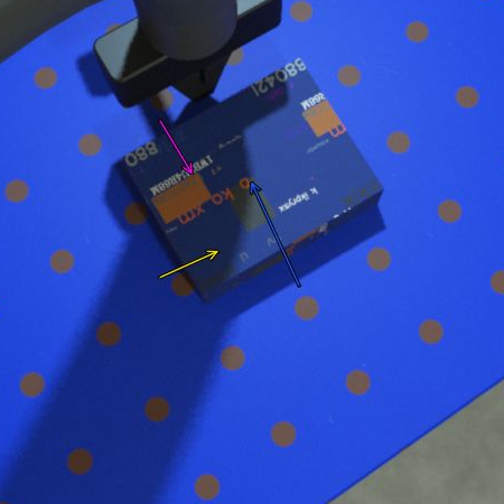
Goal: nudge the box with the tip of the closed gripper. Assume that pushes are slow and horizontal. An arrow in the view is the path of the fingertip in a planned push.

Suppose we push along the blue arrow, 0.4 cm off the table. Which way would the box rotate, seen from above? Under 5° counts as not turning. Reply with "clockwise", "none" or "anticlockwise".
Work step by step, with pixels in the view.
The push goes from [299, 285] to [251, 183].
In the view, it goes mostly up.
The center of mass is at [253, 181]. Projected to the push's height, it's at [253, 187].
The push's line passes through the center of mass.
Pushing up, through the center of mass, slides it with almost no turn.
Answer: none
